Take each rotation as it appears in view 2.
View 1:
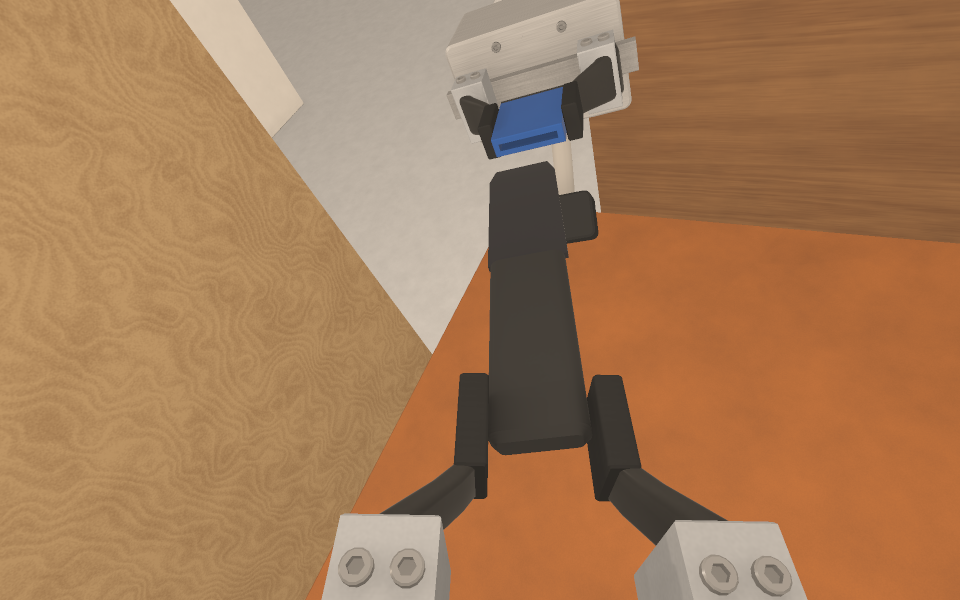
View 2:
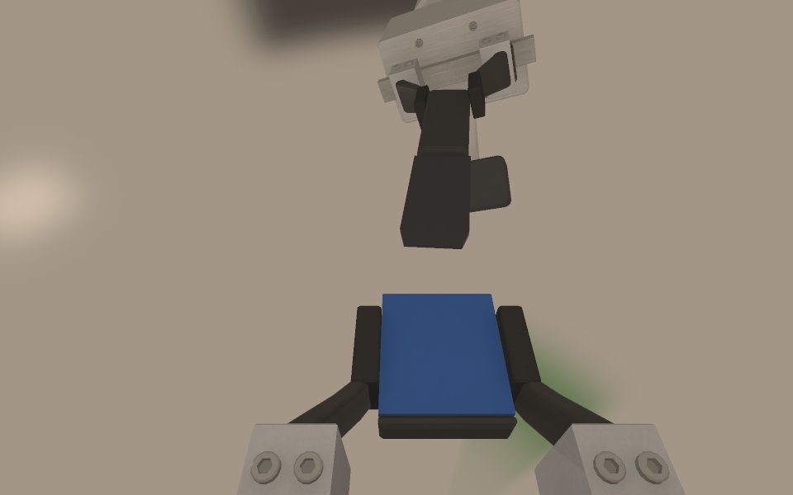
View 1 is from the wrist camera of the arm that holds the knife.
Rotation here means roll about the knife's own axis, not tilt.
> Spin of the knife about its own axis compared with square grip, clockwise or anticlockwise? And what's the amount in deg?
15 deg clockwise
